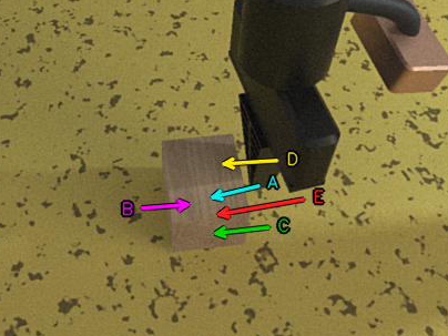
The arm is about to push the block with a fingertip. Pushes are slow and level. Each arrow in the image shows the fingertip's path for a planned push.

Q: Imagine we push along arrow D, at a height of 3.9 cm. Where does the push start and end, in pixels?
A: From (276, 160) to (224, 163)

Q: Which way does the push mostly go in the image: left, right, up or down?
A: left

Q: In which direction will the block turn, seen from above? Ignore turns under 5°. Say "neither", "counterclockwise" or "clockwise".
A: counterclockwise
